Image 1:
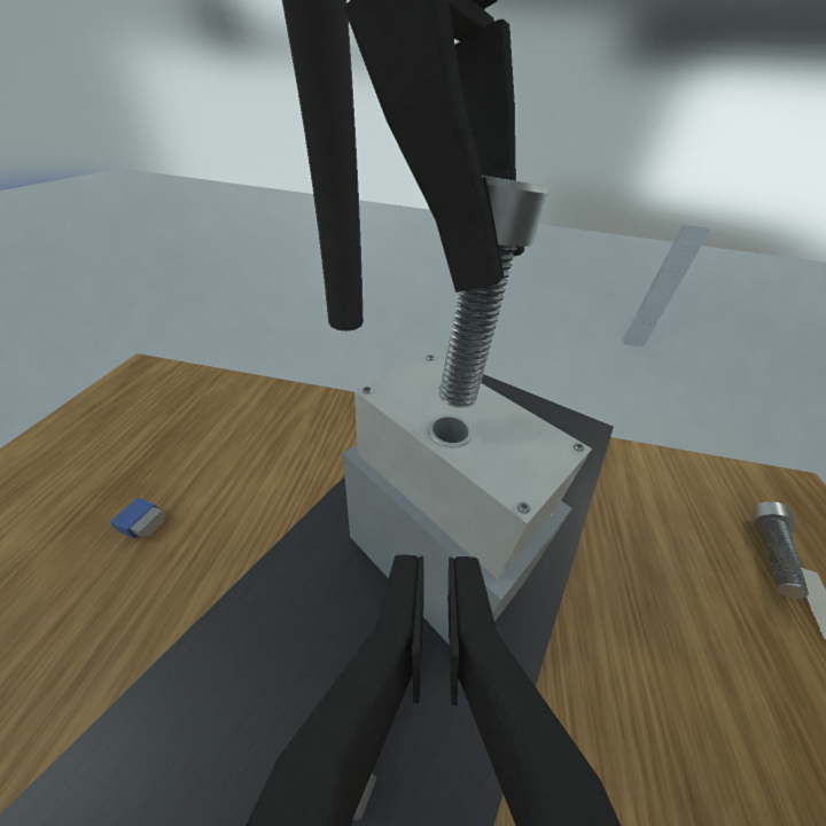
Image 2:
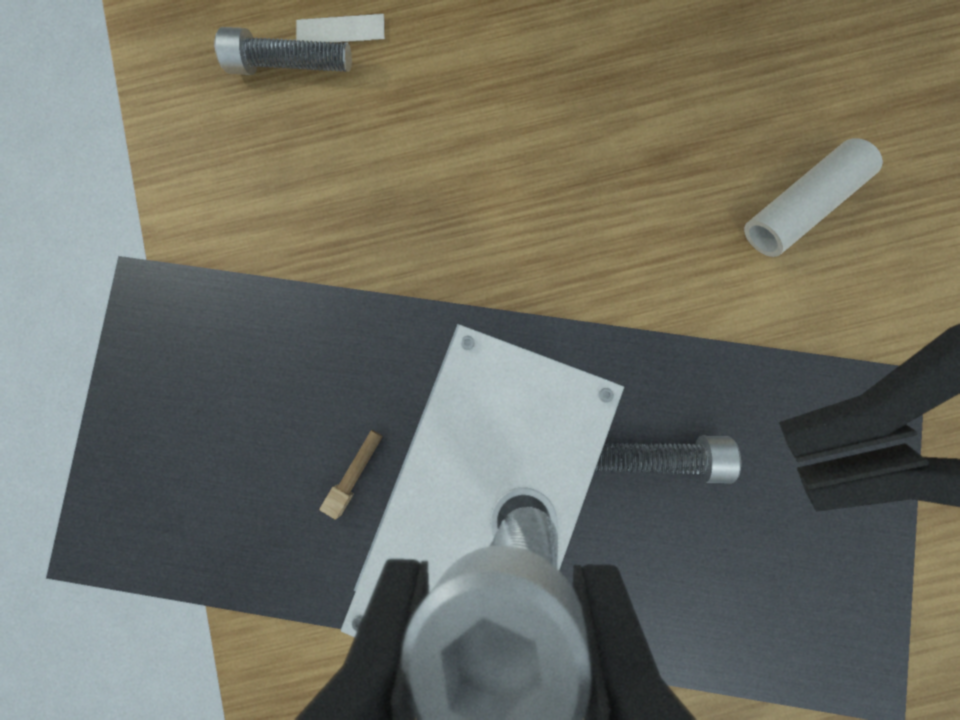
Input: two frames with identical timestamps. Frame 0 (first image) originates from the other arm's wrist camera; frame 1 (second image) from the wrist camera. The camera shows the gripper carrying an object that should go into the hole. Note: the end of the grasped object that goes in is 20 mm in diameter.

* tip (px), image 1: [457, 397]
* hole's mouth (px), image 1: [450, 429]
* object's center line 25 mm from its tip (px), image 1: [467, 353]
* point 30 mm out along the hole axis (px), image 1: [458, 387]
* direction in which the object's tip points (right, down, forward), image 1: [-0.13, 0.81, 0.57]
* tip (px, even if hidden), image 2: [528, 536]
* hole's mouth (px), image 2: [523, 522]
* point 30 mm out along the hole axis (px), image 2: [529, 542]
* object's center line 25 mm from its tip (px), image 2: [522, 556]
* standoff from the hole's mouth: 23 mm
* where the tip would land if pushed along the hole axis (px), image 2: [523, 522]
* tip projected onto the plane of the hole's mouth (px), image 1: [450, 429]
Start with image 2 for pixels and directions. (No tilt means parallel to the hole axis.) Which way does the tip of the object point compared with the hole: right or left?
Right
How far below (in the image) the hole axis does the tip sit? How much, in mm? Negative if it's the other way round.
0
